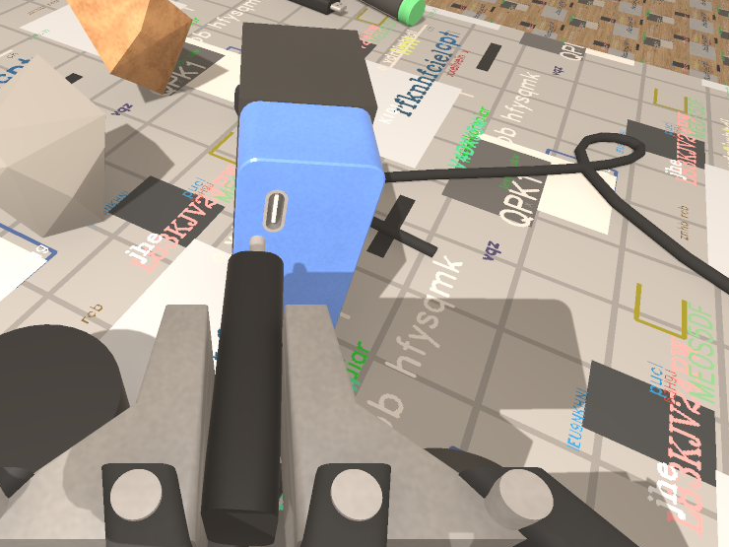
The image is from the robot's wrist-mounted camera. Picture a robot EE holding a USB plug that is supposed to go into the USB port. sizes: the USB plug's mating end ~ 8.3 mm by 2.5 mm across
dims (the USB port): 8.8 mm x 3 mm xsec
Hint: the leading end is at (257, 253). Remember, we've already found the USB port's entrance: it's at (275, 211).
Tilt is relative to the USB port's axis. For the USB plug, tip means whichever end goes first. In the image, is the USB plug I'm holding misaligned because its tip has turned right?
Yes
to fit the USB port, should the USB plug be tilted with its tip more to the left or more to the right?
left
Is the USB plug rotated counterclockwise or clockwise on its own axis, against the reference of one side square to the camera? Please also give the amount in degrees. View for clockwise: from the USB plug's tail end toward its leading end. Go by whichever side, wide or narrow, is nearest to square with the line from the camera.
counterclockwise, 2°
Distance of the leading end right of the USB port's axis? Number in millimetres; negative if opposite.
-3.2
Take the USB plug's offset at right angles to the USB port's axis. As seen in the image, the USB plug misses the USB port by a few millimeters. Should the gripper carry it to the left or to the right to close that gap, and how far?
To the right, 3.2 mm
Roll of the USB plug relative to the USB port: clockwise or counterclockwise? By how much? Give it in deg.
counterclockwise, 3°
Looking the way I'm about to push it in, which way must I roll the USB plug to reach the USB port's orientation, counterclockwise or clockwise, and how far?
Clockwise, 3°.
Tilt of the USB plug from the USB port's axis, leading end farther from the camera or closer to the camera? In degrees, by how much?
0°
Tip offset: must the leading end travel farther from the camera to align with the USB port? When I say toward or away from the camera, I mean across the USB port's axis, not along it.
yes
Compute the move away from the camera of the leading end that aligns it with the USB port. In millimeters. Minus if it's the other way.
3.9
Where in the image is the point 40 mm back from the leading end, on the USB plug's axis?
(242, 489)
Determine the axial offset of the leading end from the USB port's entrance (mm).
15.2 mm
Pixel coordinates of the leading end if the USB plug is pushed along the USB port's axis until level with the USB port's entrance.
(257, 195)
